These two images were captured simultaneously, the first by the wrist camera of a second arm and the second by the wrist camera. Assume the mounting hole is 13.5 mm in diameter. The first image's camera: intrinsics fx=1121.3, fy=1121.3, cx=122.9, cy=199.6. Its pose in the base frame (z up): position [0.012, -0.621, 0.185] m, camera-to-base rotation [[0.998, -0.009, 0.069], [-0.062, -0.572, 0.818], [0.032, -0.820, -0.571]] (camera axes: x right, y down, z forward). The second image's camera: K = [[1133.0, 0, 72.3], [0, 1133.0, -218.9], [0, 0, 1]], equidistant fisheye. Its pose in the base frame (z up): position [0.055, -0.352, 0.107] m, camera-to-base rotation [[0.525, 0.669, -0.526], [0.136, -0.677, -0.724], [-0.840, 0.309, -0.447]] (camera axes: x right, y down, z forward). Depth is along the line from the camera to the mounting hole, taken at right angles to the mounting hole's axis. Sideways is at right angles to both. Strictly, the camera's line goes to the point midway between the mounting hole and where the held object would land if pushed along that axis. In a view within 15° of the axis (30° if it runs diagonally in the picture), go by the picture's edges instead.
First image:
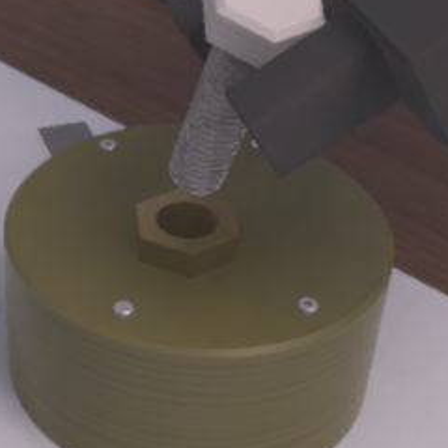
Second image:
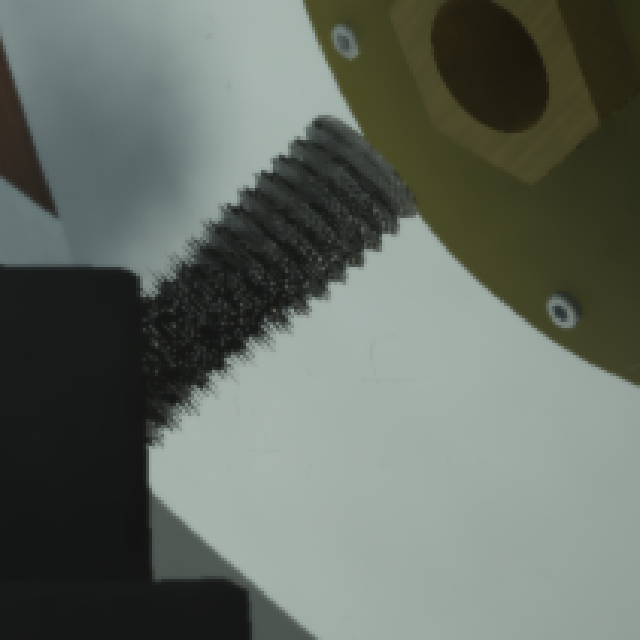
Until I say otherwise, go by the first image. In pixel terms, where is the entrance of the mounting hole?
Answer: [187, 219]
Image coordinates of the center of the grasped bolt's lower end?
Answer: [196, 172]
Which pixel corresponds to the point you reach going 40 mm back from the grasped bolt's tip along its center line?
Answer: [250, 39]
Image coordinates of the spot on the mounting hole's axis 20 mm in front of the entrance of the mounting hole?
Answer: [193, 140]
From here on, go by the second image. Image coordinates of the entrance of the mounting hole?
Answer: [487, 65]
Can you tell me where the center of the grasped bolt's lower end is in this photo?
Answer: [369, 163]
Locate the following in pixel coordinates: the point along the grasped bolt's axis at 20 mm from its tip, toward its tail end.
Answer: [184, 332]
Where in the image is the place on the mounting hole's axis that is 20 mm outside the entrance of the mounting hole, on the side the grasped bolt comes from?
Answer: [317, 180]
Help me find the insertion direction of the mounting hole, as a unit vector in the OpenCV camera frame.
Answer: [0.84, -0.31, 0.45]
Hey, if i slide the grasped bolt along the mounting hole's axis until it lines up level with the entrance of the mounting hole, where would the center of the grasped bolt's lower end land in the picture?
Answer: [480, 85]
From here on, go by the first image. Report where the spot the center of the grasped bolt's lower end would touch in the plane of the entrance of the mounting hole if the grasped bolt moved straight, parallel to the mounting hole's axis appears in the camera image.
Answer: [191, 227]
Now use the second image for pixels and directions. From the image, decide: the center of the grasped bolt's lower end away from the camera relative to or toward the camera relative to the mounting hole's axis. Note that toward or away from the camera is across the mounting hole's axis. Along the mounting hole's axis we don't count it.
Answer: Away
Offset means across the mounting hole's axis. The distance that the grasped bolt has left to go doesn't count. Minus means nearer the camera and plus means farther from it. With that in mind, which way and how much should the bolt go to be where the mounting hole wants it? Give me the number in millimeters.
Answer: -2.4 mm
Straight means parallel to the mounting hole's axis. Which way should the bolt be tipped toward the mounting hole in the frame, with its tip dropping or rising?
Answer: dropping
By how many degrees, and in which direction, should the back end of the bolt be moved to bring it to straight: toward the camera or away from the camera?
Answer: 19°, toward the camera
